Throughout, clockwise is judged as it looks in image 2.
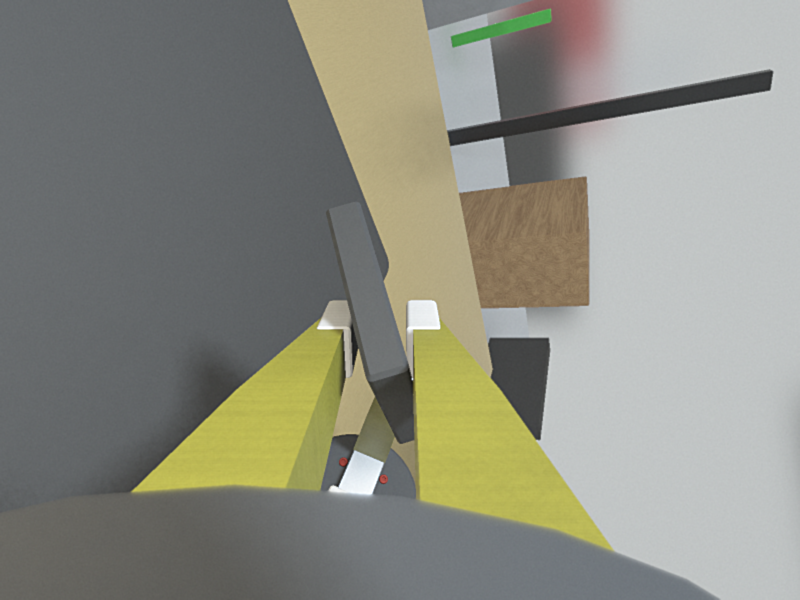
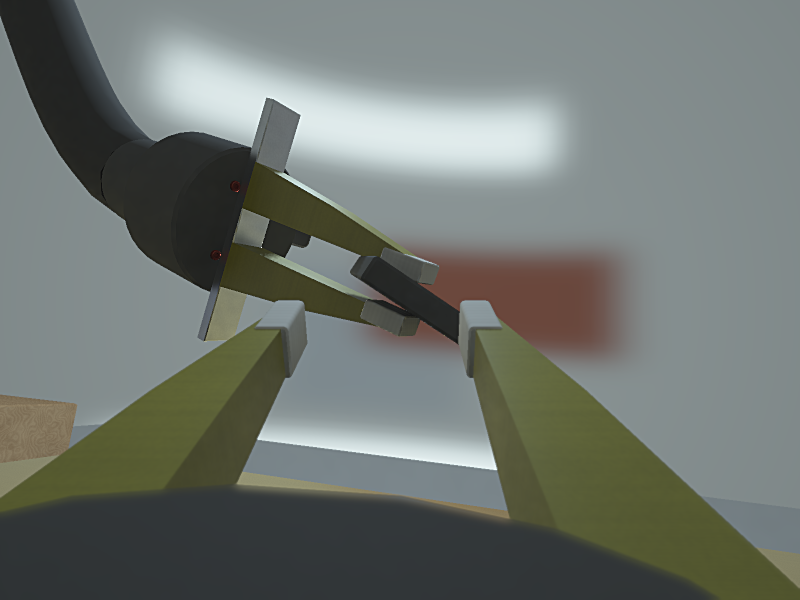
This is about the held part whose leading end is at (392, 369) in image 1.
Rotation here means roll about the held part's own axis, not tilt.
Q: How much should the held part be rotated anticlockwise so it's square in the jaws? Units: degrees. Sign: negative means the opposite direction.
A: 15
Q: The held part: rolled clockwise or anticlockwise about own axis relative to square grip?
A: clockwise
